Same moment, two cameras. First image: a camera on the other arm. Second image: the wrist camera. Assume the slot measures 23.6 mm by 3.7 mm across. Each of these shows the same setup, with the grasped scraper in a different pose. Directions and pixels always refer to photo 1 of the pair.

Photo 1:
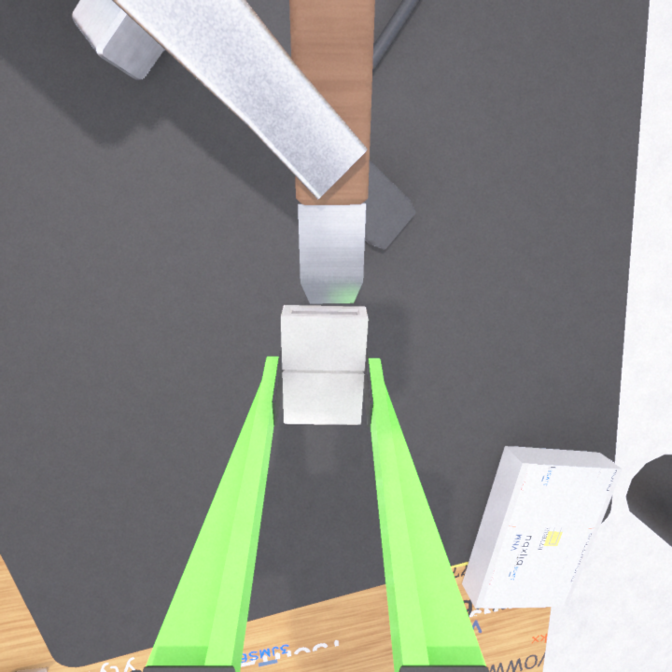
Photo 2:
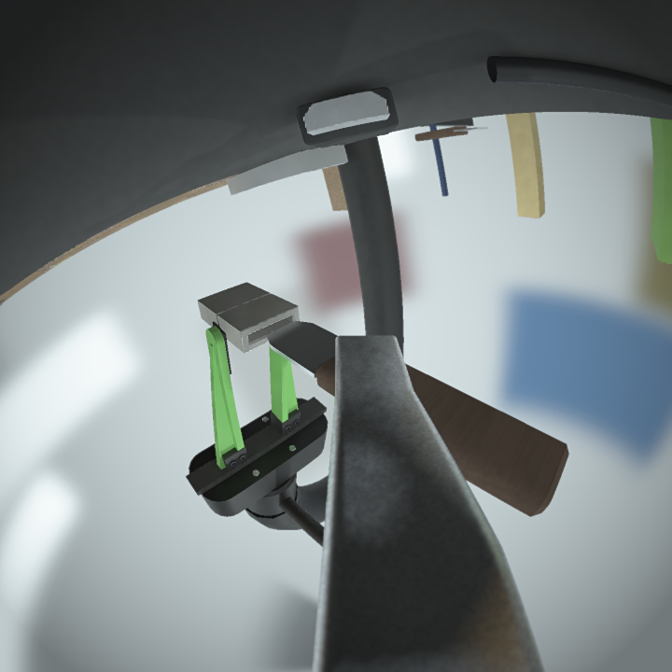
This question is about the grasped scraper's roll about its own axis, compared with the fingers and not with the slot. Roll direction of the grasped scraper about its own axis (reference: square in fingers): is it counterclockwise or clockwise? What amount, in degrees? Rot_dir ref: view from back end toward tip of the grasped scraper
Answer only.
Counterclockwise, 2.6 deg
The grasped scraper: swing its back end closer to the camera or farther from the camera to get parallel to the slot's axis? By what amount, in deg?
Closer, 1.1 deg
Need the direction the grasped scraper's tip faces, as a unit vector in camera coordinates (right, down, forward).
[0.00, 0.90, 0.43]
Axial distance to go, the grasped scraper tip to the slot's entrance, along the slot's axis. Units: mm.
3.1 mm

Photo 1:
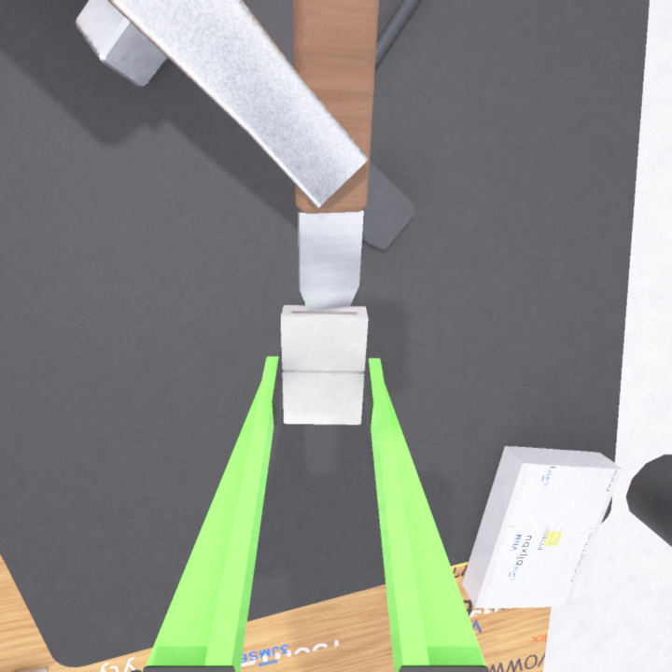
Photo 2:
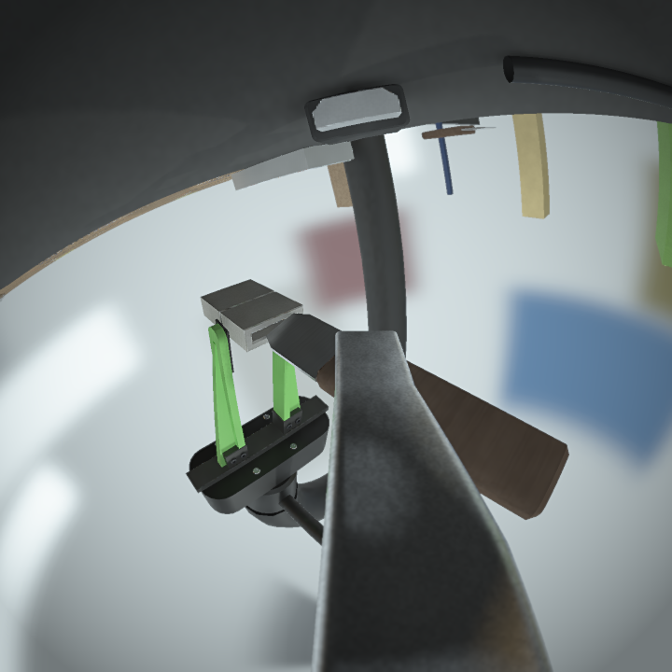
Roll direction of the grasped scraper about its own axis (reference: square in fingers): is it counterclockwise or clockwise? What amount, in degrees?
Counterclockwise, 18.1 deg
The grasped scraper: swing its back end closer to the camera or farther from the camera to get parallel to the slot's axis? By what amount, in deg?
0.0 deg
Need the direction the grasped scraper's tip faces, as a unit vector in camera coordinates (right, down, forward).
[-0.03, 0.90, 0.44]
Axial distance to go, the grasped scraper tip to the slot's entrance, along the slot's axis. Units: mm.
0.7 mm

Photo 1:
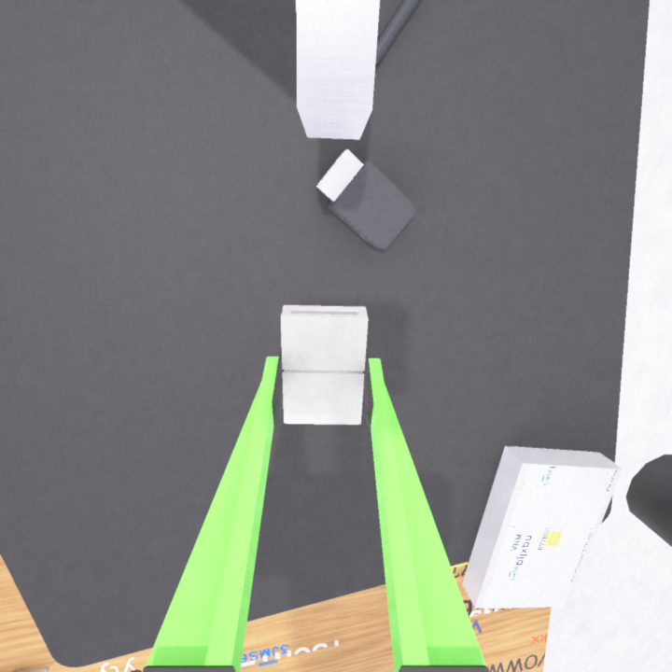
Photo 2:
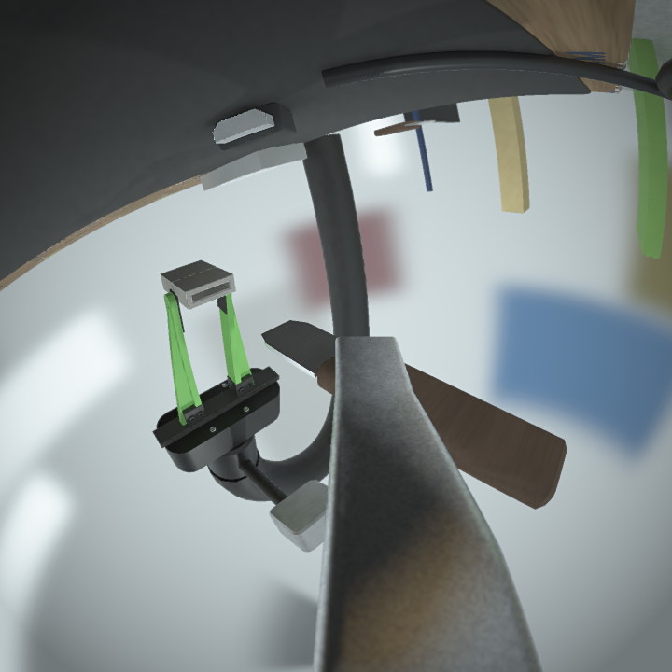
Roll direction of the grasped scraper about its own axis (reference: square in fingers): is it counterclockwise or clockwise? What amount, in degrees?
0.0 deg
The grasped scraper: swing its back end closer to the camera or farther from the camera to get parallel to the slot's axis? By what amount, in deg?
0.0 deg
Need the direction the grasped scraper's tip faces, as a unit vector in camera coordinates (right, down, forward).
[-0.04, 0.90, 0.44]
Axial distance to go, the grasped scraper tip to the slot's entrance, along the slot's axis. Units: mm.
56.6 mm
